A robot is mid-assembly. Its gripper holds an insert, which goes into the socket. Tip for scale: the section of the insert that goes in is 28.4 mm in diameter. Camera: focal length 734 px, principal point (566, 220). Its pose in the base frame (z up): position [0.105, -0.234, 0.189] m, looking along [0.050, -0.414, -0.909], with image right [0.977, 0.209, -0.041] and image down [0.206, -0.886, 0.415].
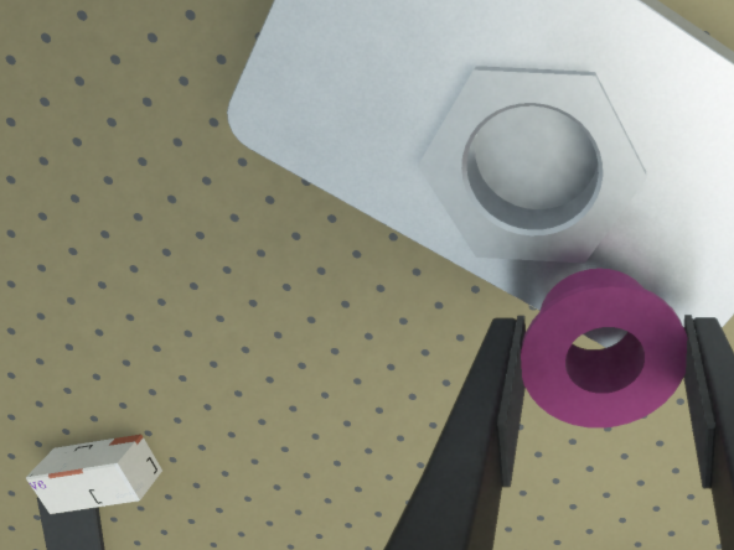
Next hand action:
Swing the insert's rear end 7° left, pivoting on its leading end. Move the insert 18 mm left and 36 mm towards the camera. Then push it straight in.
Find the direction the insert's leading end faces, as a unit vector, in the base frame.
[-0.12, -0.02, -0.99]
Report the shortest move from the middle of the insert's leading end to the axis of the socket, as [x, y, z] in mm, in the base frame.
[-22.8, 33.7, 0.0]
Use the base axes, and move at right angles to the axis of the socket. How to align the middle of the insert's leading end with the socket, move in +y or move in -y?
+y
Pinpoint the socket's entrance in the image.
(532, 171)
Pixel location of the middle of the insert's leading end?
(596, 318)
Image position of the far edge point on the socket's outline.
(527, 231)
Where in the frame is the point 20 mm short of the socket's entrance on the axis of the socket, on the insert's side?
(523, 206)
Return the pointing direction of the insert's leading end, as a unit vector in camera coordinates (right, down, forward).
[-0.08, -0.42, 0.91]
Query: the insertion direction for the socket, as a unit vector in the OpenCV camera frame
[0.04, -0.41, 0.91]
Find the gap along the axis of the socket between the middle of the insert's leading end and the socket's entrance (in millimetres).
2 mm
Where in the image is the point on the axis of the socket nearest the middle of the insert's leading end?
(531, 174)
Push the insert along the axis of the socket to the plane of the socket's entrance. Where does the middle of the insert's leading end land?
(596, 314)
